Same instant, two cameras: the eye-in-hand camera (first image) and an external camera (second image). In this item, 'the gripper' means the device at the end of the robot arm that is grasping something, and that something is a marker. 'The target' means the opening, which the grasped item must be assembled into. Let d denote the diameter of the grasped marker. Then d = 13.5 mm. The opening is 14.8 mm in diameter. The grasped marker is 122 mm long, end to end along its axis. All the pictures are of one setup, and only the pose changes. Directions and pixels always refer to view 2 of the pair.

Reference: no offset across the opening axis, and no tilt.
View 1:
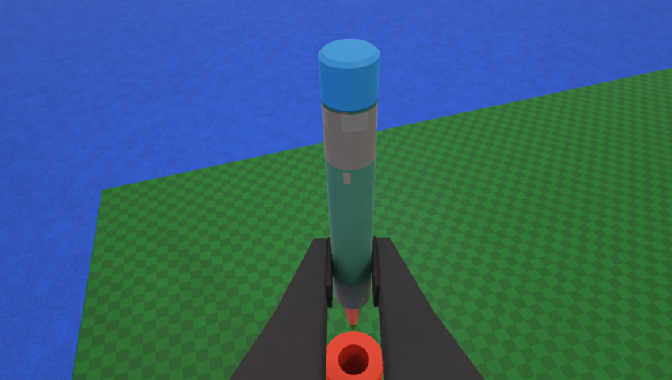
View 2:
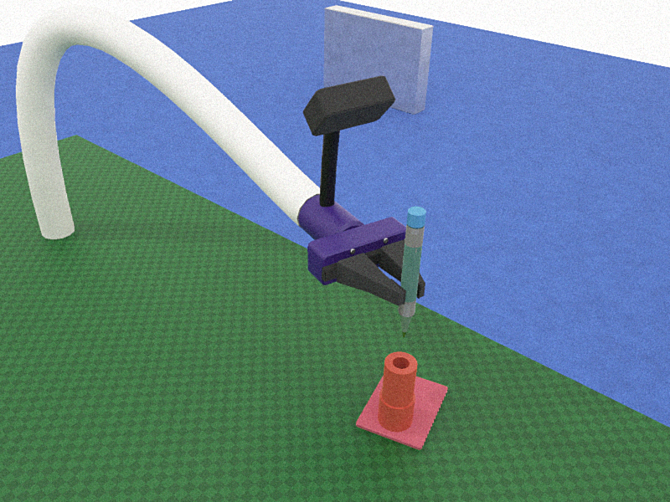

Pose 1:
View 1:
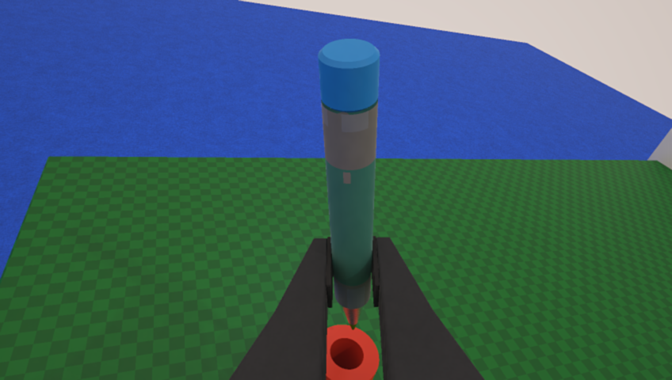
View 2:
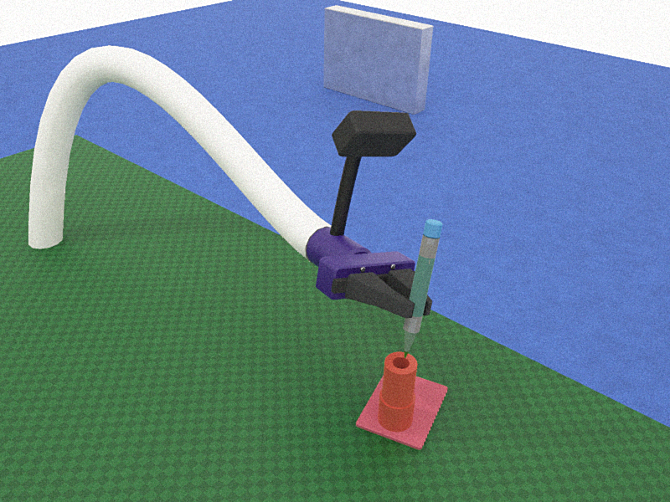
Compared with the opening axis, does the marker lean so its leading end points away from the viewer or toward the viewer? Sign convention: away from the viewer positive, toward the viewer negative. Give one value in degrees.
-15
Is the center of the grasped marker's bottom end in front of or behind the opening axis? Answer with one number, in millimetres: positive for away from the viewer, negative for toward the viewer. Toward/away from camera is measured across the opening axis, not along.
-4.2
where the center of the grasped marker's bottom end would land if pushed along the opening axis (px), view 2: (404, 366)
